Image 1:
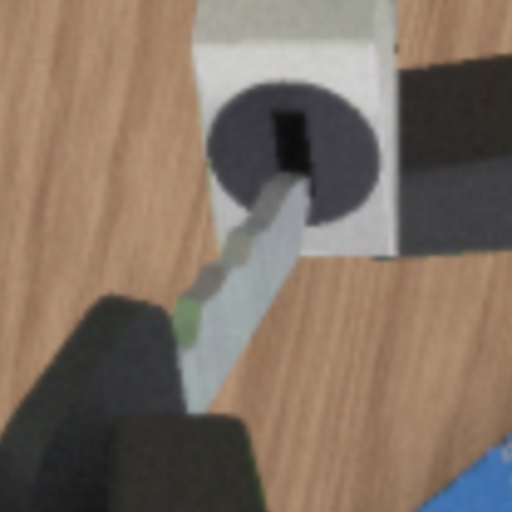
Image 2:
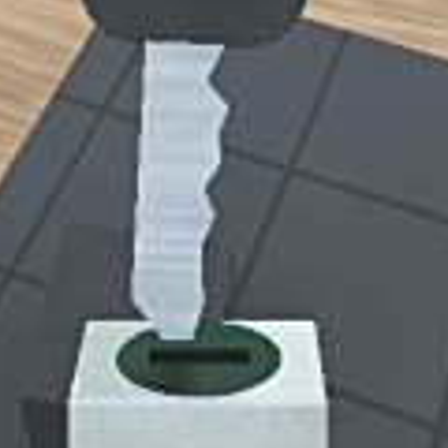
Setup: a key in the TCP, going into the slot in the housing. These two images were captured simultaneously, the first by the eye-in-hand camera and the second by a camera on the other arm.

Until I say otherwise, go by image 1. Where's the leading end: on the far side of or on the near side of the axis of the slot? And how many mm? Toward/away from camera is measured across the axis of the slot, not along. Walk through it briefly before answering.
Image 1: leading end at (295, 187), slot at (293, 154)
Image 2: leading end at (177, 337), slot at (199, 357)
Let g be the gap along the axis, d the offset away from image 1's camera, and s the offset to the right in image 1
s ≈ 0.4 mm
In image 1 it looks 2.4 mm out along the axis: 0.61 g + 0.79 d = 2.4
In image 2 it looks 1.5 mm out along the axis: 0.91 g + 0.08 d - 0.42 s = 1.5
Solving: g = 1.7 mm, d = 1.7 mm
Answer: 1.7 mm to the far side
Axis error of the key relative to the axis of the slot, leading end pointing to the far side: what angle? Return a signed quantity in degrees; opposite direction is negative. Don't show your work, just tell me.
-1
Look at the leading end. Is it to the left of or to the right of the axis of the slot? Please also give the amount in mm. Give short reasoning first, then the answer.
Leading end at (295, 187), slot at (293, 154)
Gap along the axis ≈ 1.7 mm
Pushed straight in, it lands at (296, 173)
Its miss has a component of 4.9 px right
Scale that way ≈ 12.8 px/mm
Offset = 4.9 / 12.8 = 0.4 mm
Answer: 0.4 mm right
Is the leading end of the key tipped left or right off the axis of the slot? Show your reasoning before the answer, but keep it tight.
Leading end at (295, 187)
30 mm back along its center line: (123, 457)
If it were straight, that would be at (268, 498)
The difference has a component of 150.1 px left
At about 15.71 px/mm, that's 150.1 / 15.71 = 9.6 mm
Its back end leans asin(9.6 / 30) = 19° that way, so its leading end points right
Answer: Right
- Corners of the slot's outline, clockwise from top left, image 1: (271, 109), (305, 109), (315, 198), (281, 197)
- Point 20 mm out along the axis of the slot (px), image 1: (276, 339)
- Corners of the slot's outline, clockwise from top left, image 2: (149, 349), (249, 349), (249, 364), (148, 364)
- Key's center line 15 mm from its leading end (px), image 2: (185, 149)
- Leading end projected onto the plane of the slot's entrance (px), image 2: (177, 357)
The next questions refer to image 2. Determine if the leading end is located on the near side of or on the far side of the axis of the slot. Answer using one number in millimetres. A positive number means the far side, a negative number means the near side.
0.0
